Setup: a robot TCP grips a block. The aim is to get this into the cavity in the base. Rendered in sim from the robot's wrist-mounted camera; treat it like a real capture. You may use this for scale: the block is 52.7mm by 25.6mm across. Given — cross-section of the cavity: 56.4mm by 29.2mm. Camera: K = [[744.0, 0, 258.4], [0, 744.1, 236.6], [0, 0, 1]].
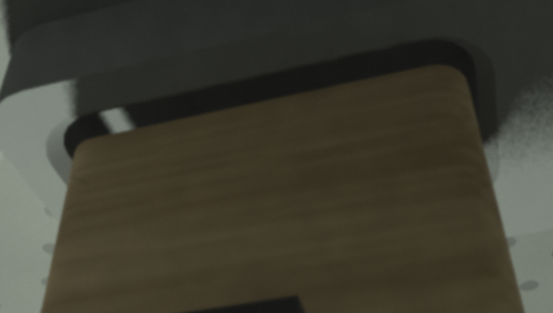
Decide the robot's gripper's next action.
It's lined up and straight, so push it straight in.

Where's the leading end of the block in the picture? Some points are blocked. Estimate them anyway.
[277, 165]

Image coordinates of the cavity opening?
[275, 166]

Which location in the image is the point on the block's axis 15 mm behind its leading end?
[279, 251]

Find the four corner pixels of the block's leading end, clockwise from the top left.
[73, 142], [457, 60], [469, 186], [142, 244]

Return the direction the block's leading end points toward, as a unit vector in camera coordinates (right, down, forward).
[0.00, -0.79, 0.61]

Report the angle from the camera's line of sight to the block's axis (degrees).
47

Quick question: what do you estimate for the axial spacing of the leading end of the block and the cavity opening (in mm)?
0

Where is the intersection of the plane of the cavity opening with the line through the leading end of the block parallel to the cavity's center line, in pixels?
[277, 164]

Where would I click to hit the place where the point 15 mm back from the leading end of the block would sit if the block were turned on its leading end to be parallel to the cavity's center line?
[279, 251]

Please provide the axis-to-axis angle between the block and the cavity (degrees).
0
